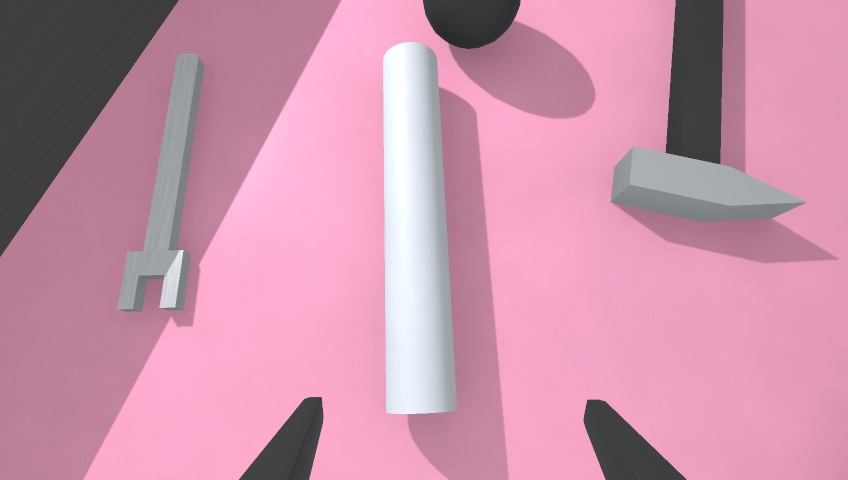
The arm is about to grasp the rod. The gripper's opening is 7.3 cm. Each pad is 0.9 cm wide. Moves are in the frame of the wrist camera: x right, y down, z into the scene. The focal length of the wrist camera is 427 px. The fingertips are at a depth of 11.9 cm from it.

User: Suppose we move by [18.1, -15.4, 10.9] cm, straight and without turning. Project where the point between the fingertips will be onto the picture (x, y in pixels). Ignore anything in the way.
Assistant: [779, 38]

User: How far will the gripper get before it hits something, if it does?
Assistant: All the way
